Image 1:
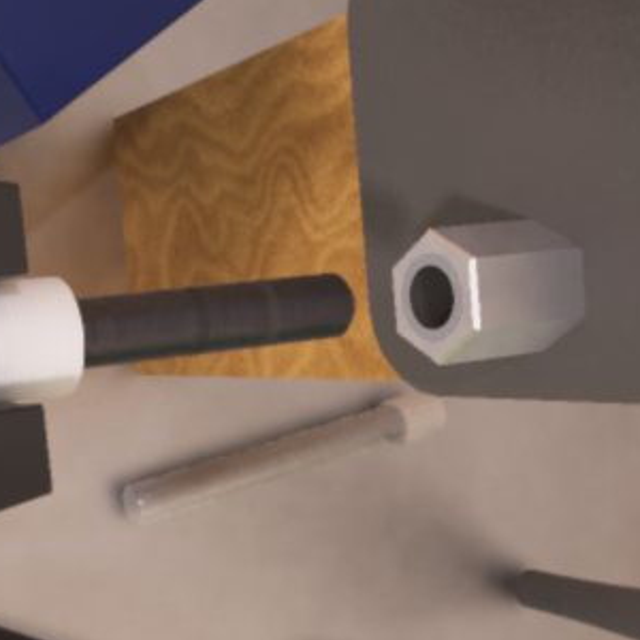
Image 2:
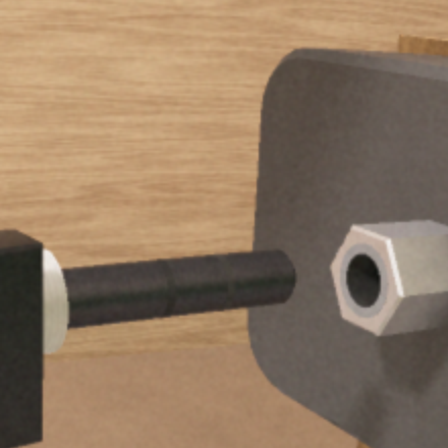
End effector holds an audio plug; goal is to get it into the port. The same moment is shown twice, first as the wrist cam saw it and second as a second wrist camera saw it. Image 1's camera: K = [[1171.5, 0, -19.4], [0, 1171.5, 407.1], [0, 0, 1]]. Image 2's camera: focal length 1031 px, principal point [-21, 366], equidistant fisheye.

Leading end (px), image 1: [341, 304]
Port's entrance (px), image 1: [431, 297]
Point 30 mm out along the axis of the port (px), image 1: [170, 327]
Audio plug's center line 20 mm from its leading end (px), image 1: [158, 325]
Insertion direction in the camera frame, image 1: [0.94, -0.12, 0.32]
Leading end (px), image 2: [284, 275]
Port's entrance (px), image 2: [363, 280]
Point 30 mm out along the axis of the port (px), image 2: [150, 304]
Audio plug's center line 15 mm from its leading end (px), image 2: [173, 287]
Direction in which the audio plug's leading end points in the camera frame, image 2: [0.94, -0.12, 0.32]
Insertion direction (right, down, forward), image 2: [0.94, -0.12, 0.32]
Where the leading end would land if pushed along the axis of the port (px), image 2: [362, 268]
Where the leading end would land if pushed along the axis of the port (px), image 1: [441, 292]
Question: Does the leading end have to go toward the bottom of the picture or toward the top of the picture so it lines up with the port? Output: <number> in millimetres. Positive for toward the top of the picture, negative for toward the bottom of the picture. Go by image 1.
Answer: -0.4
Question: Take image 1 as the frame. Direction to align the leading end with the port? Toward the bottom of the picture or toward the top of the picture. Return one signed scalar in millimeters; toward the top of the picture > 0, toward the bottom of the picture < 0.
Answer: -0.4
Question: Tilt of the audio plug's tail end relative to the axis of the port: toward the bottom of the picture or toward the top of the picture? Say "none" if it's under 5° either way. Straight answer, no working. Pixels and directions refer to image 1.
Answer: none
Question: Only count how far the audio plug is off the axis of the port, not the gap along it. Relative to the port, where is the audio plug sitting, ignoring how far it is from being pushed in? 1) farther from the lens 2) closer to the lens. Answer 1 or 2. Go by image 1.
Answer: 2
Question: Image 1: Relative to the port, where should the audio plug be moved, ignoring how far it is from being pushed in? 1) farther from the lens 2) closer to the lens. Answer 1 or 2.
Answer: 1
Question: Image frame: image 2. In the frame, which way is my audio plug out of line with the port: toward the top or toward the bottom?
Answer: top
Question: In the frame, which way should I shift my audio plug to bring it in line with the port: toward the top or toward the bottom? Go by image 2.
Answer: bottom
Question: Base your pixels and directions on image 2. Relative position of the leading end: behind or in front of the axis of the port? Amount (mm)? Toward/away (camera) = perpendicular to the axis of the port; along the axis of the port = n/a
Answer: 0.1 mm in front
